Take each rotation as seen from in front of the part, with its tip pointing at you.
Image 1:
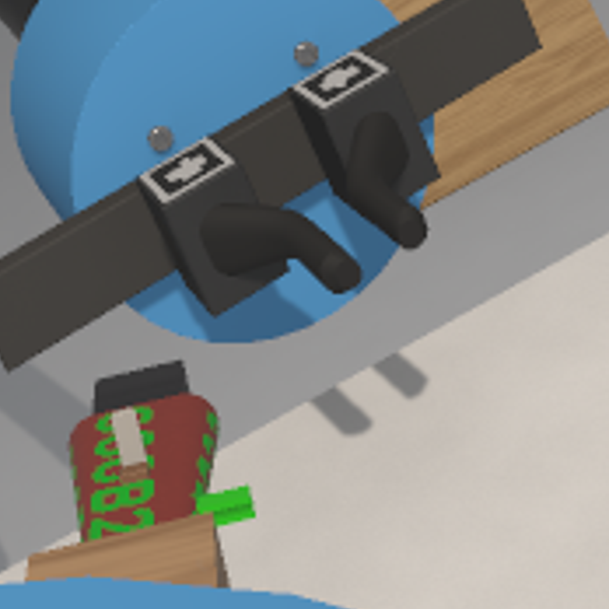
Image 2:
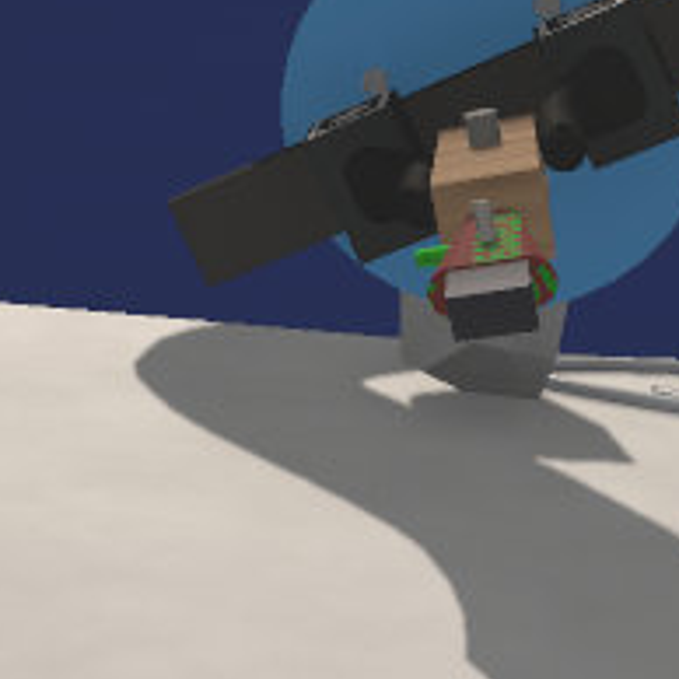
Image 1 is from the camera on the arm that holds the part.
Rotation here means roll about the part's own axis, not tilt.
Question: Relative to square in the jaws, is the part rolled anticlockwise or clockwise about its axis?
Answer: Clockwise
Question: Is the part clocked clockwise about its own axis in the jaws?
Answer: Yes
